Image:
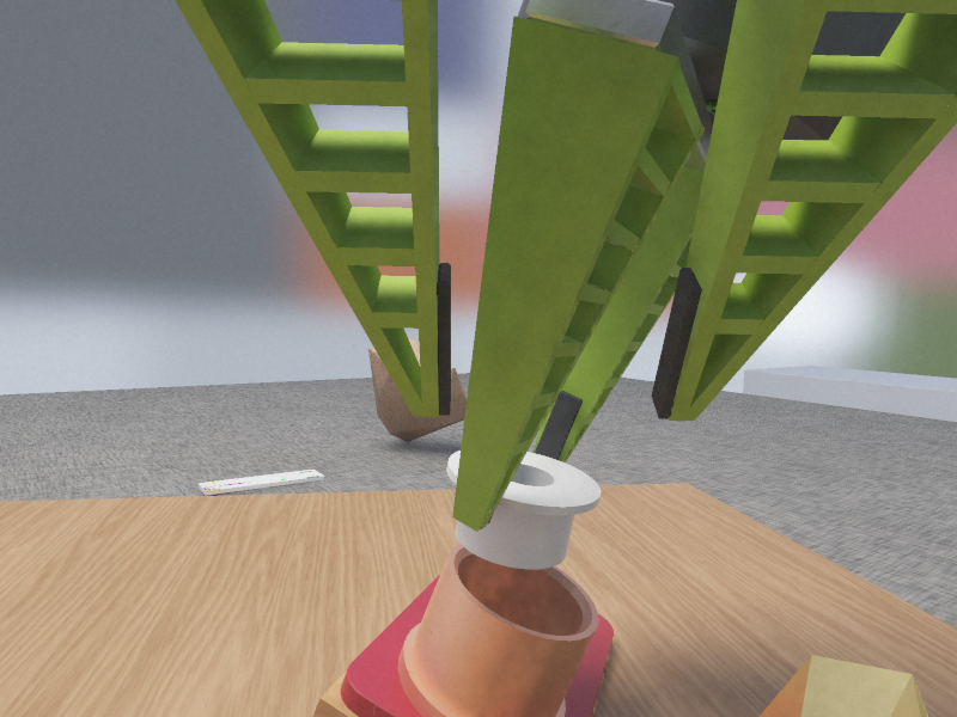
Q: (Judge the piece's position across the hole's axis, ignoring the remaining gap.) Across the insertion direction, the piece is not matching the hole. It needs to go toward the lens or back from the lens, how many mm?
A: Toward the lens, 2.6 mm.
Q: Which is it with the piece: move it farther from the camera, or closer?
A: Move it closer to the camera, 2.6 mm.
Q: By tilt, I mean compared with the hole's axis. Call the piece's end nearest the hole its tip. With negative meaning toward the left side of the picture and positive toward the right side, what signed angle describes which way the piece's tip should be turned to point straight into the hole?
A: -11°
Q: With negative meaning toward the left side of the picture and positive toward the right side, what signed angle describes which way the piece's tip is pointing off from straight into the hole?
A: +11°
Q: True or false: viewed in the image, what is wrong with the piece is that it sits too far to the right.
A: False
